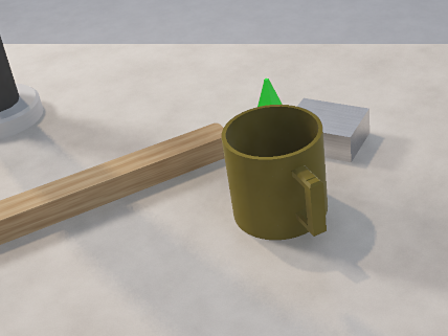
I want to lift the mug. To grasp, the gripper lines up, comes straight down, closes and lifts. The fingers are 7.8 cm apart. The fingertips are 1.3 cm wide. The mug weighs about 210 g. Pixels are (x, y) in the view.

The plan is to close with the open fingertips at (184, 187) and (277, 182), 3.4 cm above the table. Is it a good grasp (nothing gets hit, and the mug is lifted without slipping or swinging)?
Yes
